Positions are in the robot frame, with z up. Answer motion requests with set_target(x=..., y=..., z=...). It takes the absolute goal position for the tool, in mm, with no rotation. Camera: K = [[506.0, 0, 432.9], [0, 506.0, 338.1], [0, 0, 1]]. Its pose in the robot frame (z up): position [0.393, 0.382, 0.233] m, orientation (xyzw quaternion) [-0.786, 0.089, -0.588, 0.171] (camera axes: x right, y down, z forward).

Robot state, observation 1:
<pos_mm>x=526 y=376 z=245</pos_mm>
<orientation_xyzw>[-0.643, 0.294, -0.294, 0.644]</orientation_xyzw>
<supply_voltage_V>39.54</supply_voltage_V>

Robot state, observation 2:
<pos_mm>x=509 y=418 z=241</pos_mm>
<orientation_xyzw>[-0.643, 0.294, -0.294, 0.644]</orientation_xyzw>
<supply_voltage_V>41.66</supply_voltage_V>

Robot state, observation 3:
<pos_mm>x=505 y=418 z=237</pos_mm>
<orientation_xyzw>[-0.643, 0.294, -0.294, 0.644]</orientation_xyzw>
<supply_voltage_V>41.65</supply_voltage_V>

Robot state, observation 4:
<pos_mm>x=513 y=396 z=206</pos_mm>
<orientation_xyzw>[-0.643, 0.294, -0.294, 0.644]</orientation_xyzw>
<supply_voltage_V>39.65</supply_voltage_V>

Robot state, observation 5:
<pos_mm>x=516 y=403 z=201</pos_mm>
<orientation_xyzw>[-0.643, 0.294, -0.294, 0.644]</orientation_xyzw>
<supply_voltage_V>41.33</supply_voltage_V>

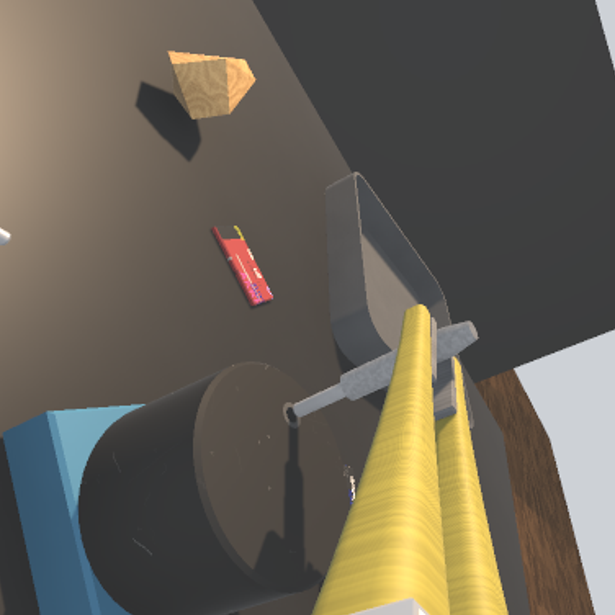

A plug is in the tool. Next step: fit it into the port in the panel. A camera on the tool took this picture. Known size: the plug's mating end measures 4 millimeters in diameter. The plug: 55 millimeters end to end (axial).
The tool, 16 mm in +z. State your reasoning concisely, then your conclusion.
Now at x=516 y=403 z=201
Move by x=0 y=0 z=16
x: 516 + 0 = 516
y: 403 + 0 = 403
z: 201 + 16 = 217
So: set_target(x=516, y=403, z=217)
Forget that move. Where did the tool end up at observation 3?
x=505 y=418 z=237
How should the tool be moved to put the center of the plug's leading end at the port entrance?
set_target(x=515, y=402, z=200)
